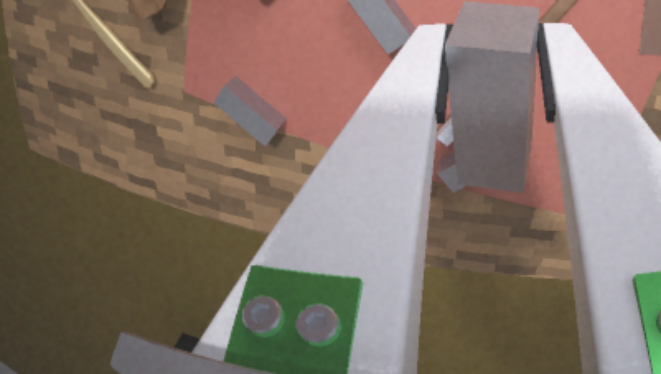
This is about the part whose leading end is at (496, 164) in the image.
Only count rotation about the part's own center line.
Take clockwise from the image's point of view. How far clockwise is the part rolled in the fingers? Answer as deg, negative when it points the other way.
10
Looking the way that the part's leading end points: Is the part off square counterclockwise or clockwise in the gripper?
Clockwise
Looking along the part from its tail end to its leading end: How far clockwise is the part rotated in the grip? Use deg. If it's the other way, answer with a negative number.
10
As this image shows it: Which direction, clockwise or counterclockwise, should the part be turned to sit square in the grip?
Counterclockwise
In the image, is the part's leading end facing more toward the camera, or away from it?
Away
